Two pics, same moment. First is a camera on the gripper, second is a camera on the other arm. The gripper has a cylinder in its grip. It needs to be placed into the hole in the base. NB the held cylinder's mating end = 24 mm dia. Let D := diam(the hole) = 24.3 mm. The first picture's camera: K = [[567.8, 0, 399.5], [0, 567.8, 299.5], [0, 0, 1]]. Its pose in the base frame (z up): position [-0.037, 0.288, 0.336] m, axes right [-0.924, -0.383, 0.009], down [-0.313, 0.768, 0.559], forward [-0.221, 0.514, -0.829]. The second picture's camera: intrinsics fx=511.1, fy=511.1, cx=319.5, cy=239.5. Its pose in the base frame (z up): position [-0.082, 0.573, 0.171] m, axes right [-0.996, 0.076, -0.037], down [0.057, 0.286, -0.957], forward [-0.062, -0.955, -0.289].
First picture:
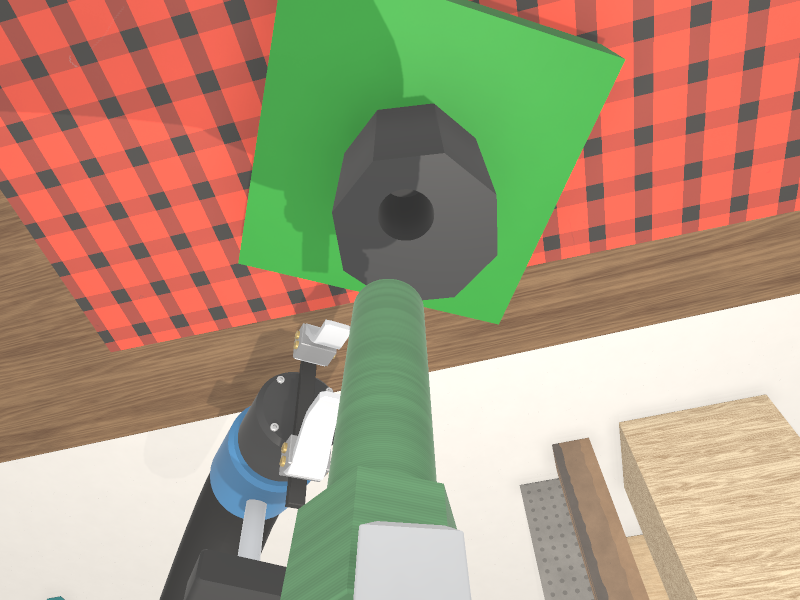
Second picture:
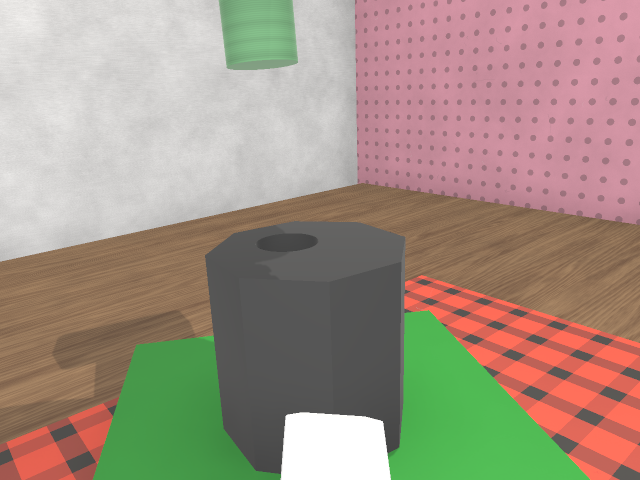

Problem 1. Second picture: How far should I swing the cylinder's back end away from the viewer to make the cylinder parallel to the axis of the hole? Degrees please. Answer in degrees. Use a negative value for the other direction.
-5
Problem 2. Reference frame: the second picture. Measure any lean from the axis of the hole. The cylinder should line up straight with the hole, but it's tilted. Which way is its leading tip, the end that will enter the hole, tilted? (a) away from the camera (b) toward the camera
b
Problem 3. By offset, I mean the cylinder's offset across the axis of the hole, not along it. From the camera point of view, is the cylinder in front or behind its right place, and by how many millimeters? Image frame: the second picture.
In front, 6.7 mm
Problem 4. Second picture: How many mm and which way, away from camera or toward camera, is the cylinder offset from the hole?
6.7 mm toward the camera.
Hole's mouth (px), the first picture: [406, 215]
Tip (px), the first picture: [388, 310]
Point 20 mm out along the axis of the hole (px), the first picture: [406, 237]
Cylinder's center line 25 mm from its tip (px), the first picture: [387, 351]
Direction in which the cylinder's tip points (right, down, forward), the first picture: [0.00, -0.48, 0.88]
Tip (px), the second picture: [262, 65]
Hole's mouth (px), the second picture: [287, 242]
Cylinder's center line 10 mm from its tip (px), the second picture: [259, 33]
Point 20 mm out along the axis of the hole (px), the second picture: [284, 191]
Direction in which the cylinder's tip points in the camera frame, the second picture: [0.08, 0.97, 0.21]
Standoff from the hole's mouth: 64.6 mm
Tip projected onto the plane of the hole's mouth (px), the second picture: [274, 248]
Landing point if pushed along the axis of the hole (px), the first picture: [389, 224]
